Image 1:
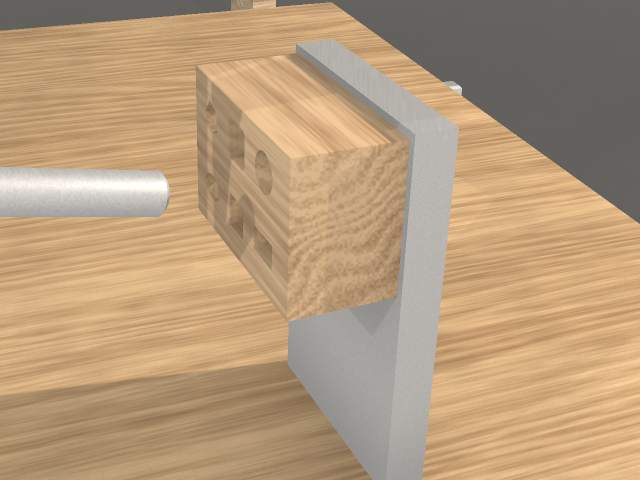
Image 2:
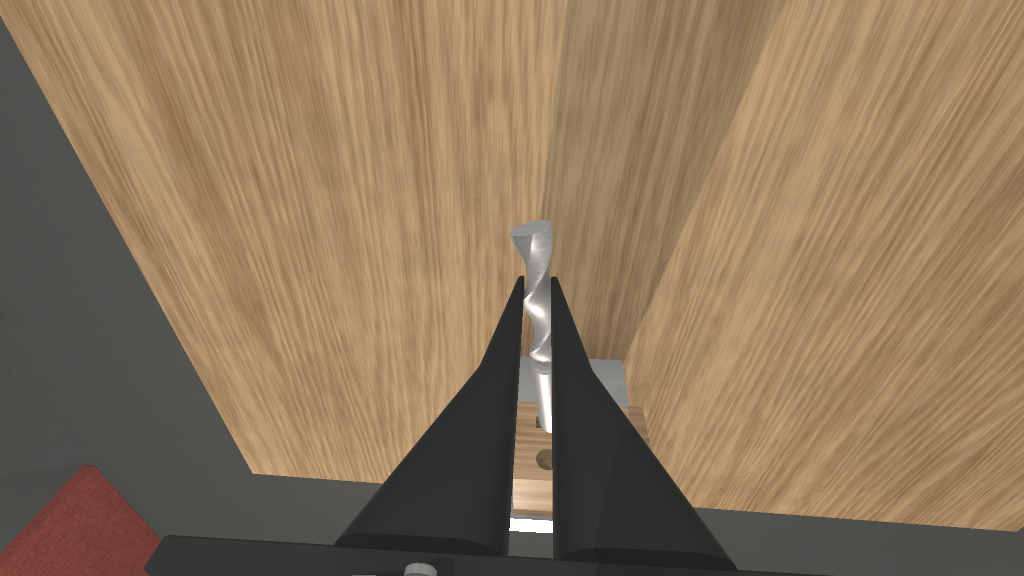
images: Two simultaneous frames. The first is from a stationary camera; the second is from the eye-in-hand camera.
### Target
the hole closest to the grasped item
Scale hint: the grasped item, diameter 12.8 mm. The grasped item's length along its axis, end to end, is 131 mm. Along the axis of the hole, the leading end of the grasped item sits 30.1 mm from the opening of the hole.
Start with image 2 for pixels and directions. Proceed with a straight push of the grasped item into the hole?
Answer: Not yet. Swing the grasped item's tail end 4° to the right and 13° further from the camera, pivoting on its leading end. Move the grasped item 0.9 mm to the left and 1.9 mm nearer to the camera. Then slide it straight in.
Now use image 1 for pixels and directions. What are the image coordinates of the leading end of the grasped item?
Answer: [161, 193]
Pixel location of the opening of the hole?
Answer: [263, 172]
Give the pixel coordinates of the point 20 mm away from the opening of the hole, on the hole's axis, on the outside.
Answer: [197, 183]
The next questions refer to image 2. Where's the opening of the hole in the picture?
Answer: [548, 459]
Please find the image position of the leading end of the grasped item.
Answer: [552, 421]
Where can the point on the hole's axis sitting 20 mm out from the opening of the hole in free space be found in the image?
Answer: [549, 436]
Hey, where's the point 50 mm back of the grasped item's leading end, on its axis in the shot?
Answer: [546, 371]
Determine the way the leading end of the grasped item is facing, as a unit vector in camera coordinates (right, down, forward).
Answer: [0.12, 0.66, 0.74]
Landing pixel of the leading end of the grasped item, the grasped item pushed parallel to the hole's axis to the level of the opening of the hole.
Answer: [549, 456]
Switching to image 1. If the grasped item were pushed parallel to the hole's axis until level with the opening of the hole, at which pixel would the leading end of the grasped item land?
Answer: [262, 177]
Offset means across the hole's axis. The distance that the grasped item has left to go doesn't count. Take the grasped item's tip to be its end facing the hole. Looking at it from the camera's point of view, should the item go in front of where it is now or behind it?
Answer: front
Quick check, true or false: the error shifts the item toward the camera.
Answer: False
